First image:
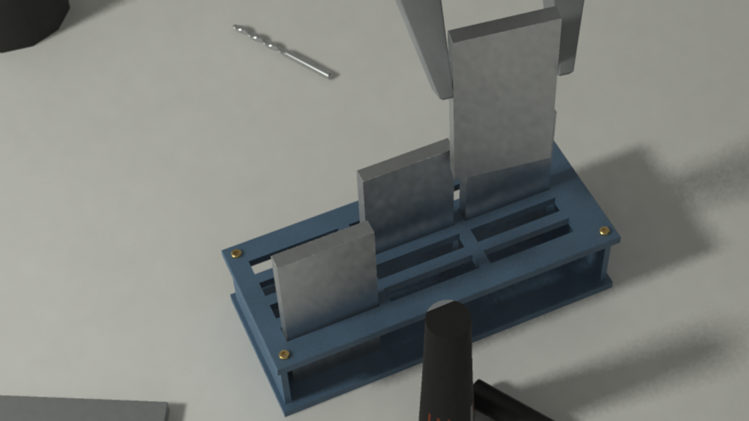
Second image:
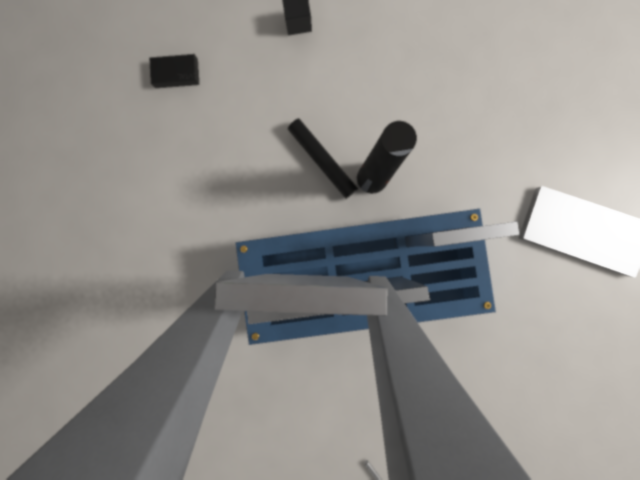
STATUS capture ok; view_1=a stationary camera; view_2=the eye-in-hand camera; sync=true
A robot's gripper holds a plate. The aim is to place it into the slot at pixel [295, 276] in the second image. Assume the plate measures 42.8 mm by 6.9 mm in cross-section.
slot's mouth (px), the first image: (517, 219)
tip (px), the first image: (500, 163)
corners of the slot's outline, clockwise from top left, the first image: (470, 229), (555, 197), (563, 209), (477, 242)
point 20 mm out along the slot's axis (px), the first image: (519, 192)
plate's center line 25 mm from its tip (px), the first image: (501, 127)
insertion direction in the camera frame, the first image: [0.03, 0.61, 0.79]
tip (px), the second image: (307, 281)
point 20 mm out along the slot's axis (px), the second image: (292, 279)
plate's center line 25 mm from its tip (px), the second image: (306, 284)
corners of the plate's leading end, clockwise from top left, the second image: (267, 273), (347, 276), (347, 289), (266, 286)
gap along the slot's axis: 45.7 mm
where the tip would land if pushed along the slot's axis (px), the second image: (311, 274)
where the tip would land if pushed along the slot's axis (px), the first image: (496, 227)
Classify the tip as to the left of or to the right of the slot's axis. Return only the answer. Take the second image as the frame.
right
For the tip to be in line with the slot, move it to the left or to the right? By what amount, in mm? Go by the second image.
left, 10.4 mm
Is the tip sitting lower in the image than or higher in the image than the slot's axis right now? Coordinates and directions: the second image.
higher
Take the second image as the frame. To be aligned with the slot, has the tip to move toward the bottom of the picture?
yes
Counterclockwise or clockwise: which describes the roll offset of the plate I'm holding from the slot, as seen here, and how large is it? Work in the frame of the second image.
Clockwise, 10°.
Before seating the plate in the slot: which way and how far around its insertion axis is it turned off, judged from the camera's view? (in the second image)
clockwise 10°
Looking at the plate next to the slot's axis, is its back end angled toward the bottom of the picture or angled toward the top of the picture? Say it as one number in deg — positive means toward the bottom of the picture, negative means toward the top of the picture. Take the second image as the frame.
-3
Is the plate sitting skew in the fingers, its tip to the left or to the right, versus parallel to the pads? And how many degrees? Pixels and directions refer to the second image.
left, 2°
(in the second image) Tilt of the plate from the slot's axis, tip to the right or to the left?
left
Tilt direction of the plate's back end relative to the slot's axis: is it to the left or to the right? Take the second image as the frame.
right
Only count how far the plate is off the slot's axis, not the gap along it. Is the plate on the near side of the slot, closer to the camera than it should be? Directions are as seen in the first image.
Yes
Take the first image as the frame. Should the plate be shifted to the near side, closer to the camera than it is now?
No
